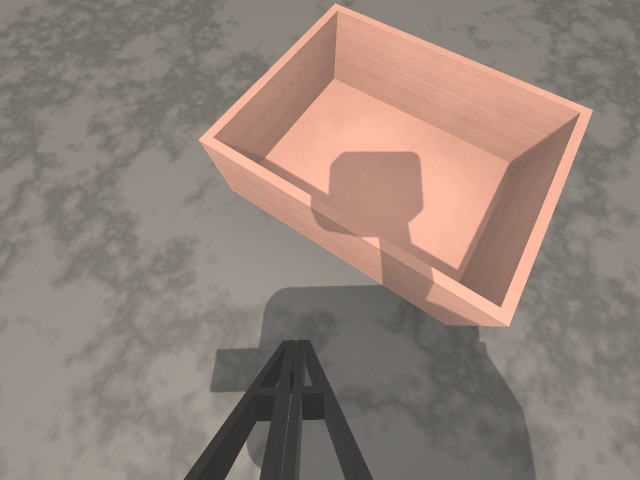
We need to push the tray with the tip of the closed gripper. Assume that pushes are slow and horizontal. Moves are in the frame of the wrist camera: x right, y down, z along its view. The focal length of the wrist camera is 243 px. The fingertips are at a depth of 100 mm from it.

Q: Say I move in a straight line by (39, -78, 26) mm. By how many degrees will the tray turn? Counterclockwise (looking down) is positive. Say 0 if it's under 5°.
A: 0

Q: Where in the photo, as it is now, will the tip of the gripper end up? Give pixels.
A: (377, 177)

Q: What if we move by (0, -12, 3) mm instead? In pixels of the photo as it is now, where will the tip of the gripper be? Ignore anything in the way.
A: (296, 318)

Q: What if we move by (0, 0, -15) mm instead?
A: (292, 368)
